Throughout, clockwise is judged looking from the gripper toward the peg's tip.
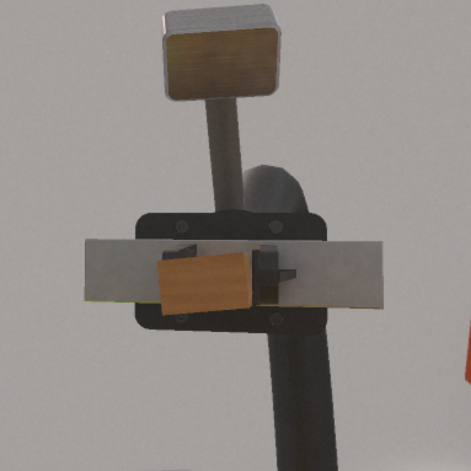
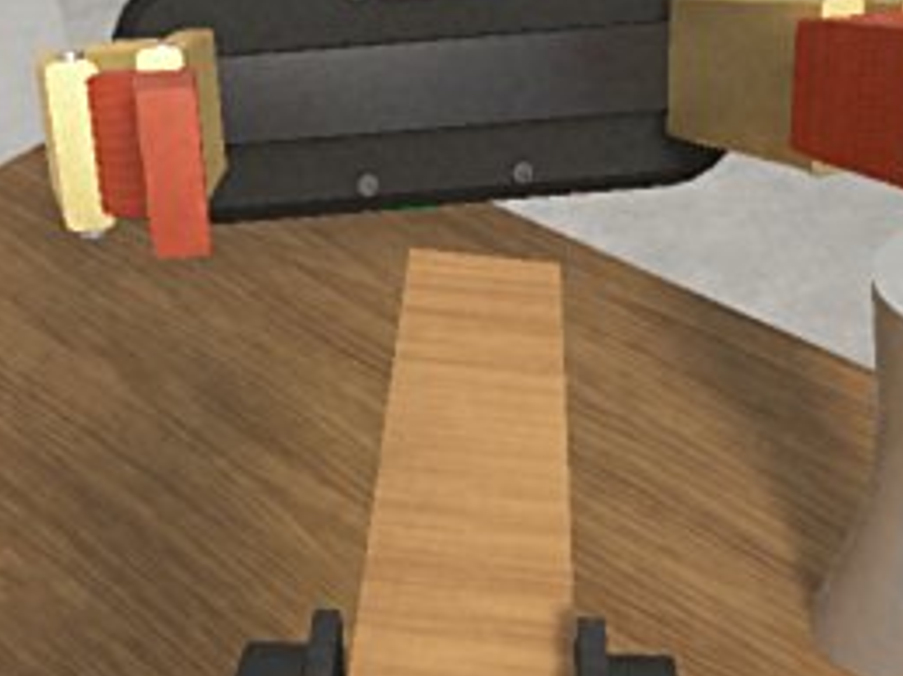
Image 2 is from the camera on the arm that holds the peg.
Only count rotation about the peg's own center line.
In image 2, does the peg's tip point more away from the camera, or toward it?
Away

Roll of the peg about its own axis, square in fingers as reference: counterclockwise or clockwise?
Clockwise
